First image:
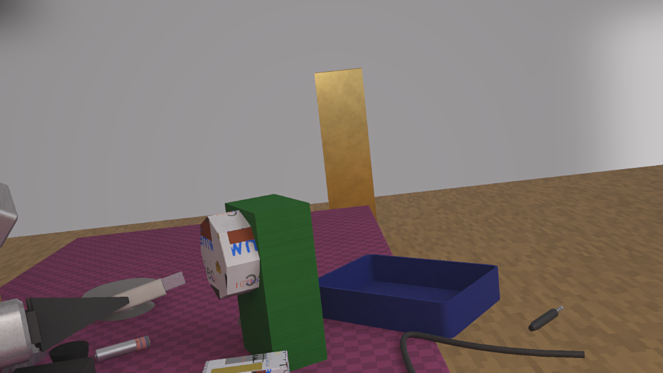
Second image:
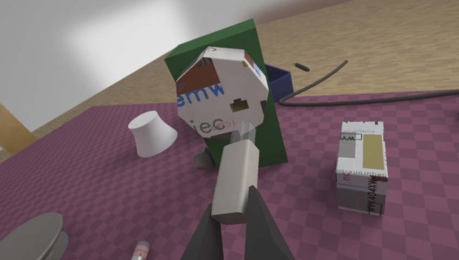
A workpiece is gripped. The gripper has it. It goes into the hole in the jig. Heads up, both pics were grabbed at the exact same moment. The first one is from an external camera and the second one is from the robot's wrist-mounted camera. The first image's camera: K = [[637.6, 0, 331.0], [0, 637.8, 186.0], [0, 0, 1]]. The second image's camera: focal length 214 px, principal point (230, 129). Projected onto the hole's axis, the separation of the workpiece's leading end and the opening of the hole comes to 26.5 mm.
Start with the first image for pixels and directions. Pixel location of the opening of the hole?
(218, 268)
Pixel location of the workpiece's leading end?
(184, 278)
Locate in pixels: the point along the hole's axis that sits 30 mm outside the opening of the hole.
(178, 277)
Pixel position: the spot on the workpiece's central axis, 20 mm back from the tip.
(156, 288)
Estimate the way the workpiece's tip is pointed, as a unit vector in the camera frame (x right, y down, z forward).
[0.91, -0.32, 0.26]
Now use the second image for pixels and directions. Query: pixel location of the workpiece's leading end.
(244, 128)
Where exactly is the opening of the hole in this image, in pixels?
(239, 106)
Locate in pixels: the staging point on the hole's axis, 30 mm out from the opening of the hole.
(238, 131)
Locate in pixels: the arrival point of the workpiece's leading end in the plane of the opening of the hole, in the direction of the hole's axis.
(243, 106)
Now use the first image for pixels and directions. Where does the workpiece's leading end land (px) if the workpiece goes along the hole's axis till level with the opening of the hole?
(219, 270)
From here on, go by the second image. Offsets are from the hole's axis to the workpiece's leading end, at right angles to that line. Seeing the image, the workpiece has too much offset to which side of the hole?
The right
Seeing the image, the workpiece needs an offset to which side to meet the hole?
The left
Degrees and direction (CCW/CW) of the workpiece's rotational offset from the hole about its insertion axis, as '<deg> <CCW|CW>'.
14 CCW
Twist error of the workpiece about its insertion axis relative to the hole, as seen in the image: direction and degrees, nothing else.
counterclockwise 14°
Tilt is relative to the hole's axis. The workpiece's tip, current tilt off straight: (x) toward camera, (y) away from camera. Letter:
x
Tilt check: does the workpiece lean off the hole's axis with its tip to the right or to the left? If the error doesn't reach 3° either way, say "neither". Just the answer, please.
right
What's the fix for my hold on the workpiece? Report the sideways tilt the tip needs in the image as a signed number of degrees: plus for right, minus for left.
-6°
